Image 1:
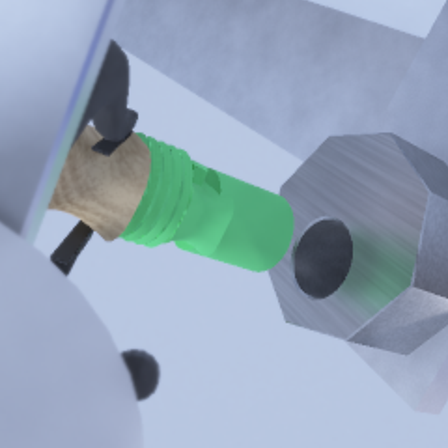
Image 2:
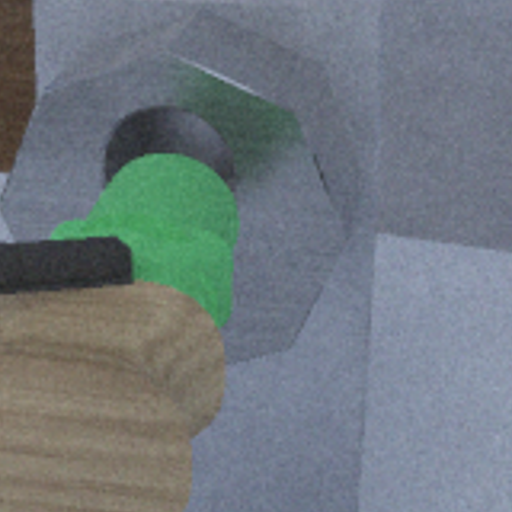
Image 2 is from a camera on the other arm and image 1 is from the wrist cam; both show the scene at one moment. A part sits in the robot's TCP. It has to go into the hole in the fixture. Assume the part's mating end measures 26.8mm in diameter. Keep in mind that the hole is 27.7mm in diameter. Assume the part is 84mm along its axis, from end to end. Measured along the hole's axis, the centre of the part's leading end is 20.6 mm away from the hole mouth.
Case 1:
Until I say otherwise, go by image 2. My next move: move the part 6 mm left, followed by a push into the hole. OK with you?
No. Tilt the part's rear end 3° left, pivoting on its leading end. Then make that move, and slide it straight in.
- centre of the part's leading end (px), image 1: (268, 233)
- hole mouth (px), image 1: (320, 257)
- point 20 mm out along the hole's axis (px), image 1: (278, 242)
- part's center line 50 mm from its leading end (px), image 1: (139, 188)
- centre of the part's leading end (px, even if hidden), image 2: (171, 216)
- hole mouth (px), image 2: (167, 173)
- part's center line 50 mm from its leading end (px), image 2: (107, 338)
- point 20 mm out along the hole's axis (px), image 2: (141, 211)
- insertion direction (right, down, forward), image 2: [0.26, -0.28, 0.92]
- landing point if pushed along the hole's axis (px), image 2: (196, 176)
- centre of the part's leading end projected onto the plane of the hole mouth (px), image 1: (310, 248)
